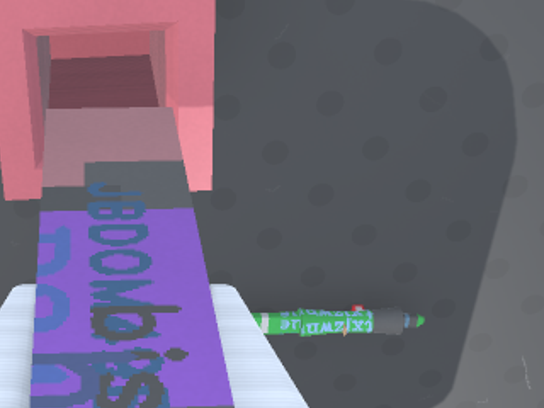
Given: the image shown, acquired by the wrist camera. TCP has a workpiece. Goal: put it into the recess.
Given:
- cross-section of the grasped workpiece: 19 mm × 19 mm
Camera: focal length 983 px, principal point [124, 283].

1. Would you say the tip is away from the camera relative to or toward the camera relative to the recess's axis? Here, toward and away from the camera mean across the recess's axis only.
Away
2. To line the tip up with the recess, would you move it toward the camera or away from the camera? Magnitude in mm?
Toward, 4 mm
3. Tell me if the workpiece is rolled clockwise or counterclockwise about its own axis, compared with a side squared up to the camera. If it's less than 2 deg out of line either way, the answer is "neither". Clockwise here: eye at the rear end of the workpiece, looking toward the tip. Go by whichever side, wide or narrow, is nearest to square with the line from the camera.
Clockwise
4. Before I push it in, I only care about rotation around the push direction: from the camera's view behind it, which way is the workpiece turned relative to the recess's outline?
Clockwise
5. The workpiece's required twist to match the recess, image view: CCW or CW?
CCW
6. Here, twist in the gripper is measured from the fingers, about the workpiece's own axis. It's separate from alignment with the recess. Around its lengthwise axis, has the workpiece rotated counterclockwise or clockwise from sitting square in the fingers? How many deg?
0 deg
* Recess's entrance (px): [103, 98]
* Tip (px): [109, 163]
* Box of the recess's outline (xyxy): [35, 34, 167, 158]
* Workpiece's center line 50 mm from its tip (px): [123, 363]
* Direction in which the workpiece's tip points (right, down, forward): [-0.04, -0.55, 0.83]
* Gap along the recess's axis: 16 mm
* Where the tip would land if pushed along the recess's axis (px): [106, 120]
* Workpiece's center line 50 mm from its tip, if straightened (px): [123, 363]
